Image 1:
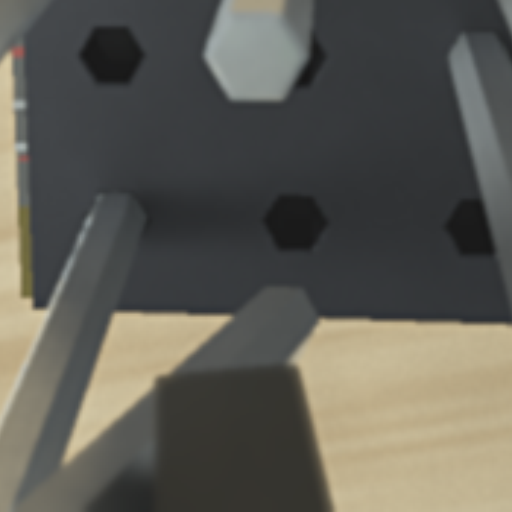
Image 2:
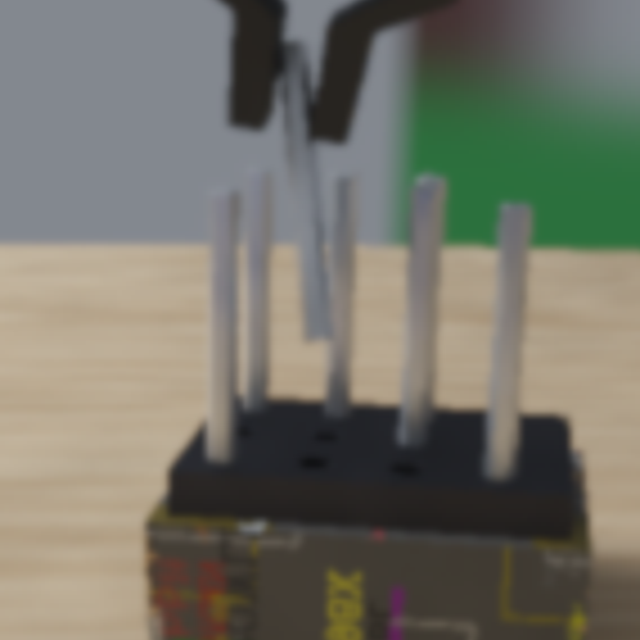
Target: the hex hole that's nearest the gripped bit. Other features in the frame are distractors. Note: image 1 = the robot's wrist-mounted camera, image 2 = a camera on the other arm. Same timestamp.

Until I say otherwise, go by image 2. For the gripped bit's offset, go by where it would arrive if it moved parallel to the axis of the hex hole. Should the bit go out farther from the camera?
No
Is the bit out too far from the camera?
Yes
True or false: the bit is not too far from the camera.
False
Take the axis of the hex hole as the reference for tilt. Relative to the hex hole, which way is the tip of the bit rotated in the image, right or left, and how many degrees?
Right, 7 degrees
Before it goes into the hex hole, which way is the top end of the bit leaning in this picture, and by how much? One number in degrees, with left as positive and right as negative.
7°
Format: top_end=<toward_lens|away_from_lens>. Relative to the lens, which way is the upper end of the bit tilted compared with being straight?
top_end=away_from_lens
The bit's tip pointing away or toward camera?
toward
